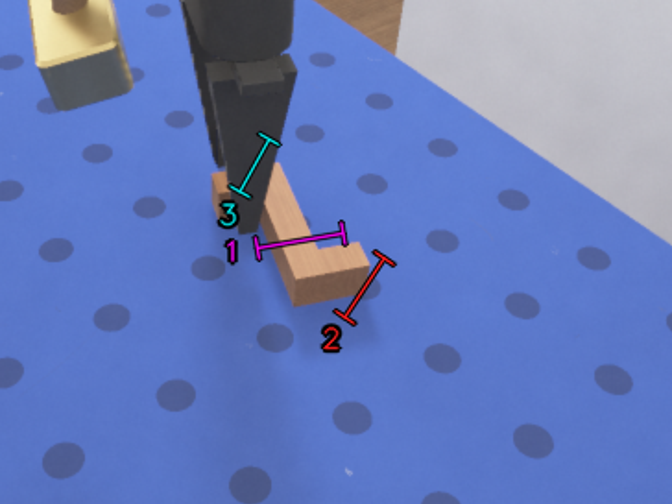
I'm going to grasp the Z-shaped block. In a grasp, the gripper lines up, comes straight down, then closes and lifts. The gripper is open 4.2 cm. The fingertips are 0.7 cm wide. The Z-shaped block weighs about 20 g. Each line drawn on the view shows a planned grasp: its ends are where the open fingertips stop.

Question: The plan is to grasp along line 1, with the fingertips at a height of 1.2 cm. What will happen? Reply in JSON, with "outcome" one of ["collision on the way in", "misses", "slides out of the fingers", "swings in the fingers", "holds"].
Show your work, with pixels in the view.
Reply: Open fingertips: [257, 248] and [343, 233]
Way in: clear.
The fingers overlap it by 0.7 cm from their tips.
Width at the pads: 1.4 cm
Once gripped, the pads press on it head-on.
Weight: about 20 g
Center of mass: [285, 231], 1.0 cm horizontally from the middle of where it's gripped
The pads can hold that.
Answer: {"outcome": "holds"}
